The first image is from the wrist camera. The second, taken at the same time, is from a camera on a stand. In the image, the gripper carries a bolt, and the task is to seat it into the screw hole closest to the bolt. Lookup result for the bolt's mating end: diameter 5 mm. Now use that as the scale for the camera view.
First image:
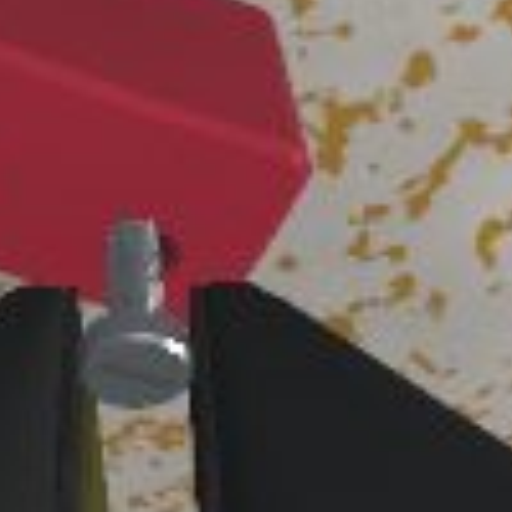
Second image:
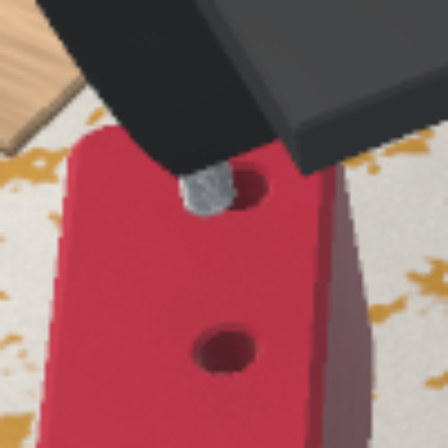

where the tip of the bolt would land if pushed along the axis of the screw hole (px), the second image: (210, 207)
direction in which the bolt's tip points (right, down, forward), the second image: [0.01, 0.80, 0.60]
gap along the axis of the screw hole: 1.2 mm
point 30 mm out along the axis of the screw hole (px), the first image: (153, 465)
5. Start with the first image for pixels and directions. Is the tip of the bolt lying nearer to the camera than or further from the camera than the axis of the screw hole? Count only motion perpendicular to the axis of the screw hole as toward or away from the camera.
nearer
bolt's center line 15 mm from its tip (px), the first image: (135, 332)
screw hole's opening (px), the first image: (147, 255)
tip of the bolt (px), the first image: (133, 236)
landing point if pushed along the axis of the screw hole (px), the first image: (133, 229)
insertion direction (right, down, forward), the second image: [0.01, 0.80, 0.60]
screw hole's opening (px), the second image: (239, 186)
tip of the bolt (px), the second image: (209, 199)
